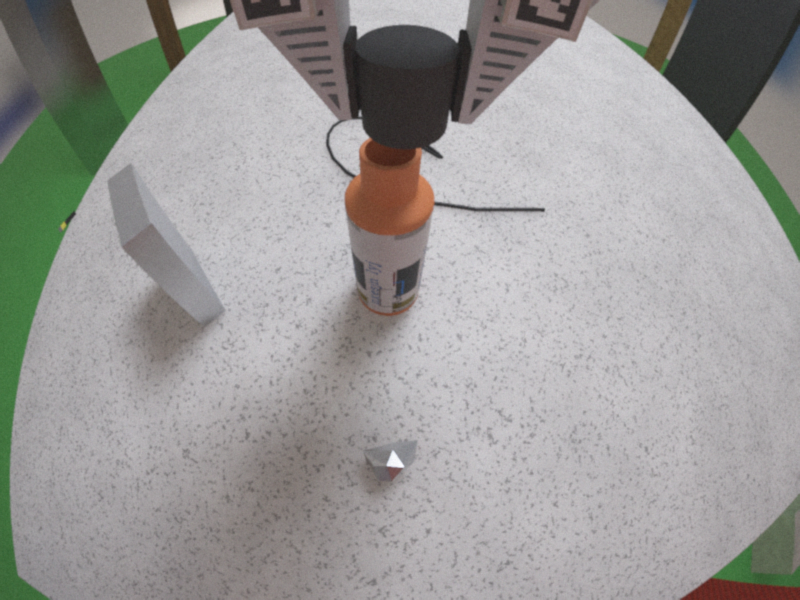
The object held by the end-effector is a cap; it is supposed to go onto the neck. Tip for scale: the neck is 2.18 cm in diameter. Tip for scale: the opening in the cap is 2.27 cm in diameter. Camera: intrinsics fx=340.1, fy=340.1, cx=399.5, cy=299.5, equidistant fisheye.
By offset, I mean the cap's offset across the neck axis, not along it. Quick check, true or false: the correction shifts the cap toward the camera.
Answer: False

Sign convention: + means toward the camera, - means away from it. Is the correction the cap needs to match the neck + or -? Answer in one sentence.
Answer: The correction is -.

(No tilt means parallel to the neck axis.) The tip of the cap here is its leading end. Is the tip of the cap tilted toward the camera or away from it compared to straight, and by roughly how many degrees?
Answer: Away from the camera, 7.3°

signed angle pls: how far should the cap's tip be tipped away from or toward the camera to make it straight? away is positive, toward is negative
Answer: -7.3°

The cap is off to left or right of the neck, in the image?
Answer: Right

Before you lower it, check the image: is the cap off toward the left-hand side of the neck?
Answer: No

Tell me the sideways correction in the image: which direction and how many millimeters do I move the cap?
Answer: Left, 4.3 mm
